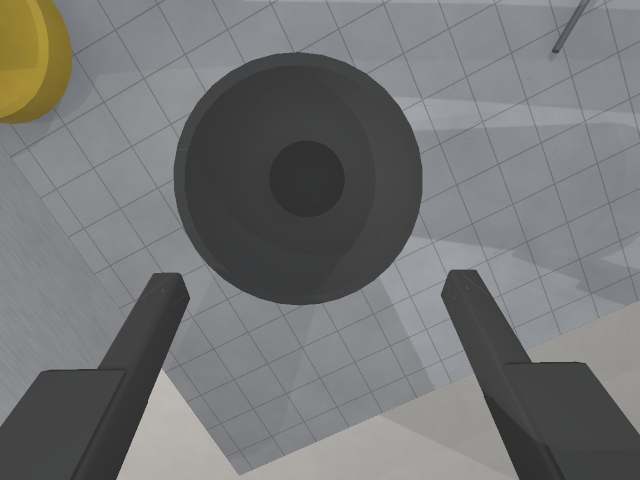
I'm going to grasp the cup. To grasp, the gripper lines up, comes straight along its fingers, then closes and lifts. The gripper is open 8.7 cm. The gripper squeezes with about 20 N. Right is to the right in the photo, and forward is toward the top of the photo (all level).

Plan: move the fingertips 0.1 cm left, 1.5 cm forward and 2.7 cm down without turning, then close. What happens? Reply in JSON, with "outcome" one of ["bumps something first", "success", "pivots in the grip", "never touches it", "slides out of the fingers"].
{"outcome": "success"}

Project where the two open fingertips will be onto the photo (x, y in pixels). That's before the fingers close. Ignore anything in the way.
(207, 226) and (417, 224)

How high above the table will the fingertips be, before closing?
8.4 cm

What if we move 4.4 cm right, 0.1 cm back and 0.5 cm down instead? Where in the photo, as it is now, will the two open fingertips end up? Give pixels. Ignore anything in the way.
(316, 280) and (558, 278)

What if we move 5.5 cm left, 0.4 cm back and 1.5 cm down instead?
(59, 280) and (285, 278)

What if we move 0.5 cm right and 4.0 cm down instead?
(232, 253) and (419, 251)

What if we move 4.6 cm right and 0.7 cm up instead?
(324, 292) and (595, 288)

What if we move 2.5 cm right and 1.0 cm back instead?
(262, 311) and (512, 307)

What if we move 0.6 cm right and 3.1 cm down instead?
(229, 258) and (428, 256)

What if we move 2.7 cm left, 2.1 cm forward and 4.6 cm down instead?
(164, 207) and (349, 205)
